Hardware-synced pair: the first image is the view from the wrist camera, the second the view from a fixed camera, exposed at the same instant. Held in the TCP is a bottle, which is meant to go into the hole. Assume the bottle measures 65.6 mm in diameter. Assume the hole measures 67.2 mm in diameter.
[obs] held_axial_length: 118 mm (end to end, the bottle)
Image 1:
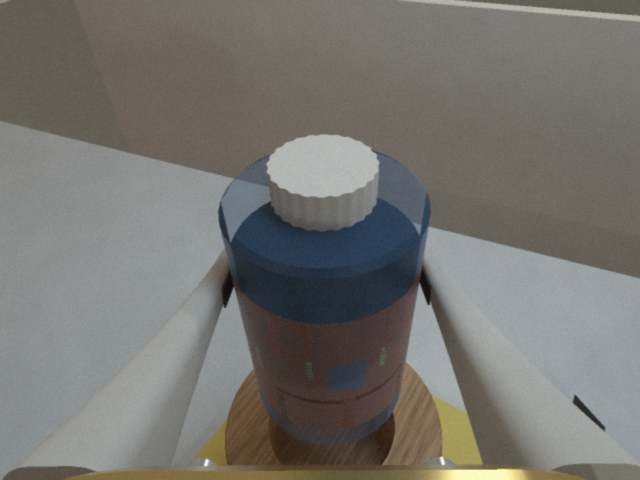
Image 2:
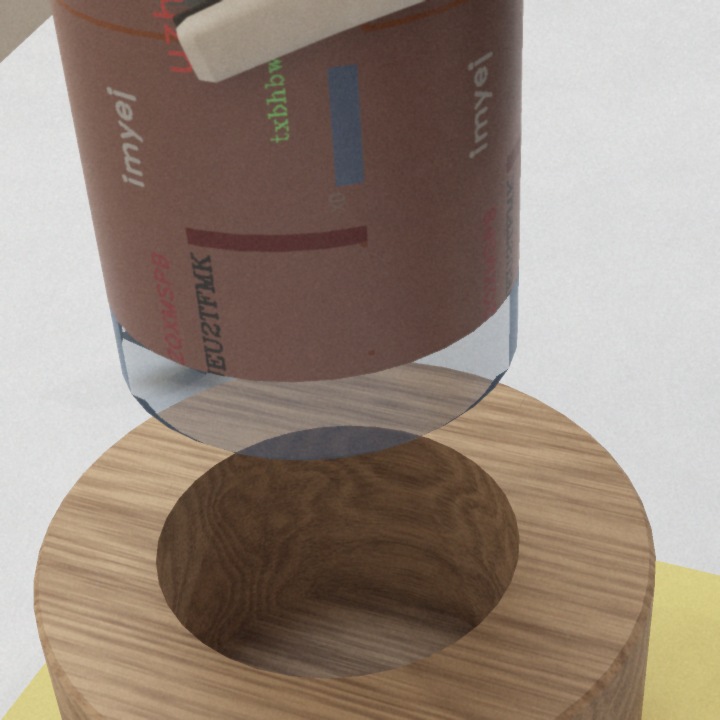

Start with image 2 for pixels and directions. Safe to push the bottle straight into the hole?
Yes. It's lined up and straight, so slide it straight in.
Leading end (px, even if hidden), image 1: [329, 376]
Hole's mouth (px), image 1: [331, 420]
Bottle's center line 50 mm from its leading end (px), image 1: [327, 309]
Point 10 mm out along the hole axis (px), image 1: [331, 411]
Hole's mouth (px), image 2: [337, 538]
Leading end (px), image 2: [319, 341]
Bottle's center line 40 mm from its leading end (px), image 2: [300, 121]
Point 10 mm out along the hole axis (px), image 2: [333, 497]
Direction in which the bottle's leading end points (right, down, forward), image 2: [0.05, 0.81, 0.58]
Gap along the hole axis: 44.4 mm
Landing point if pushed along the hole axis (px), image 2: [336, 538]
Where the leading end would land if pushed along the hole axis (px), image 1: [331, 420]
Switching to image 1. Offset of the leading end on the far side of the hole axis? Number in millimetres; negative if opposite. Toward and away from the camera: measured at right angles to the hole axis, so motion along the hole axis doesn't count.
+0.1
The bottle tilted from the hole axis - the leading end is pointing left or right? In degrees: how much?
0°
